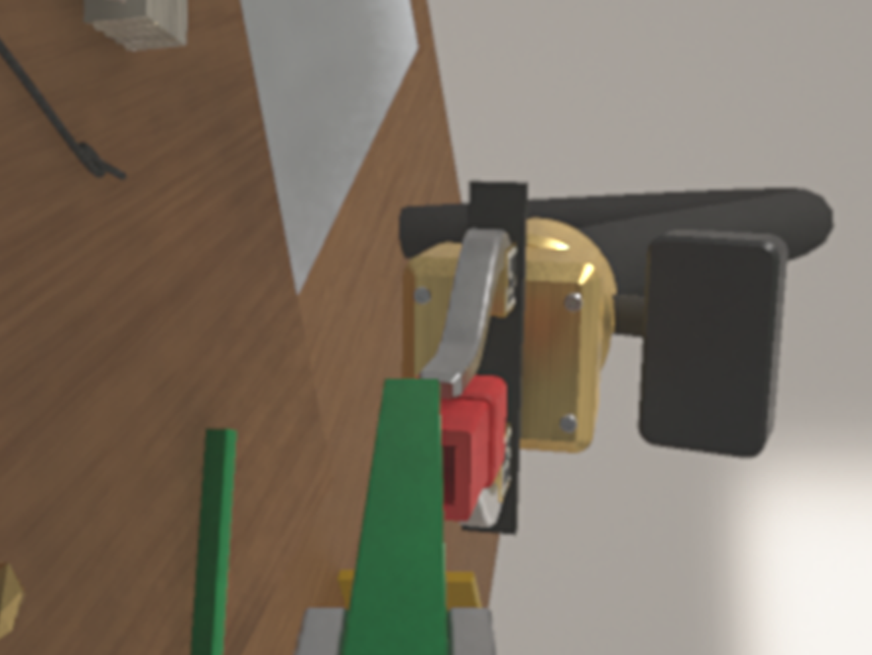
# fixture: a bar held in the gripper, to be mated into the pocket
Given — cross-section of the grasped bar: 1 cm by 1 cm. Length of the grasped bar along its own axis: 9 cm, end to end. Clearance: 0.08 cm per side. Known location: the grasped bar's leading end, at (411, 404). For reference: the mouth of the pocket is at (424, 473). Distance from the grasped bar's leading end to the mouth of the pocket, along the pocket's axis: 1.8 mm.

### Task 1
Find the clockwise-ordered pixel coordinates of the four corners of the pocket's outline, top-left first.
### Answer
(394, 441), (455, 445), (454, 506), (393, 501)

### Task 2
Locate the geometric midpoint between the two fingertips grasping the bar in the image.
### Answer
(398, 635)

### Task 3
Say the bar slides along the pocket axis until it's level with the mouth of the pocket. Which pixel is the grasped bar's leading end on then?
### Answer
(413, 402)

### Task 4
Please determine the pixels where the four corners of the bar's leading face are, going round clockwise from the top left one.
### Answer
(383, 377), (439, 378), (438, 431), (383, 430)

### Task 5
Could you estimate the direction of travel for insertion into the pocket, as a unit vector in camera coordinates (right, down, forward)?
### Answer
[0.17, -0.18, 0.97]

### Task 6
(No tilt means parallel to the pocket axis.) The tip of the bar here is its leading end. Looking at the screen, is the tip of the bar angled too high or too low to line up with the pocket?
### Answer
Too high

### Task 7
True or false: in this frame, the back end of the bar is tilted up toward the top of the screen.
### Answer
False

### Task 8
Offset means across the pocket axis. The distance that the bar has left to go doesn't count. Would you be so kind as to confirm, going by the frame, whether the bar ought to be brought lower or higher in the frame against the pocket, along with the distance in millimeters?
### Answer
Lower, 13.5 mm

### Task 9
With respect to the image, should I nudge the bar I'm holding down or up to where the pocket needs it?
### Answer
down

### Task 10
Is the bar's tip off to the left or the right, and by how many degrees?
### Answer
The left, 12°

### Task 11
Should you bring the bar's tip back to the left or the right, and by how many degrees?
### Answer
The right, 12°

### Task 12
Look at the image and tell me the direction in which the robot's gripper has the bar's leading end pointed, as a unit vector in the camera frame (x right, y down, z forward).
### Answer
[-0.03, -0.23, 0.97]

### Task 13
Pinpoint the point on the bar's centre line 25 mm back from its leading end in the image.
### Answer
(408, 454)

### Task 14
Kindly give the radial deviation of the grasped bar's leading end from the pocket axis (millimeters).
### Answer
13.7 mm
